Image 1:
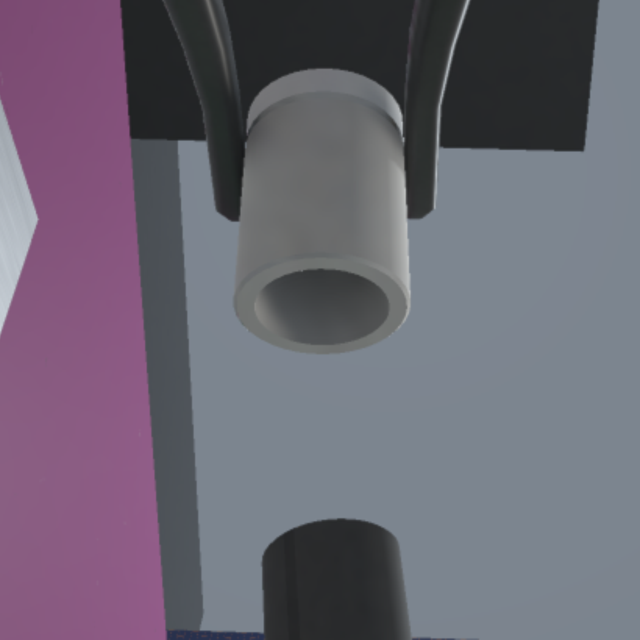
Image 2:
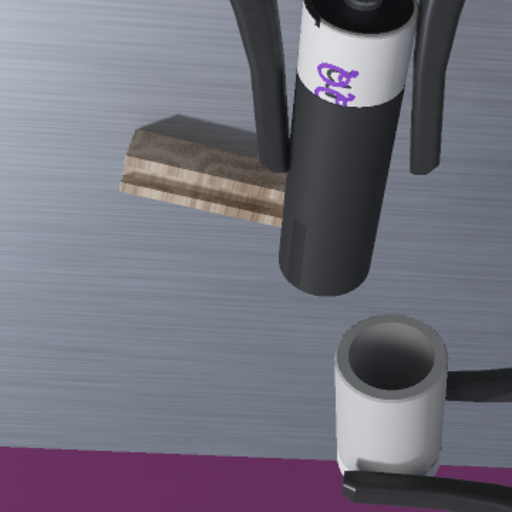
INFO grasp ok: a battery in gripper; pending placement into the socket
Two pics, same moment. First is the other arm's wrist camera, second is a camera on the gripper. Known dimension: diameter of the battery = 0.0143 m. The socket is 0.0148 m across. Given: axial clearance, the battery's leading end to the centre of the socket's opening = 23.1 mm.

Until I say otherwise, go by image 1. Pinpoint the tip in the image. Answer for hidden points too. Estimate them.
(330, 553)
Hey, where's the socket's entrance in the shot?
(322, 308)
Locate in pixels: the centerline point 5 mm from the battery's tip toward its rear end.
(334, 599)
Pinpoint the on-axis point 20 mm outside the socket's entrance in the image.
(319, 478)
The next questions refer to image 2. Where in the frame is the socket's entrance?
(391, 355)
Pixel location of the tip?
(324, 261)
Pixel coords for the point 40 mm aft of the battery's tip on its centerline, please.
(353, 63)
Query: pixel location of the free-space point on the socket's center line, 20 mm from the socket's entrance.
(393, 272)
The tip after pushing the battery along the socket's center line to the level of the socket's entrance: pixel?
(327, 358)
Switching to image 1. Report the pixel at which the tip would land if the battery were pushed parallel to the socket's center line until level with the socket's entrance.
(332, 360)
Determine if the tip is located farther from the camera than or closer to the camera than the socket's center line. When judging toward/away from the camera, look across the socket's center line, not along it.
Farther
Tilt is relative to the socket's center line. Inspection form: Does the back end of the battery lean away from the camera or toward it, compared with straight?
The back end leans 7° toward the camera.
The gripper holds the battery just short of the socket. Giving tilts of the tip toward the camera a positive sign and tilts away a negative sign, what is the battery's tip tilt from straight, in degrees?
-7°
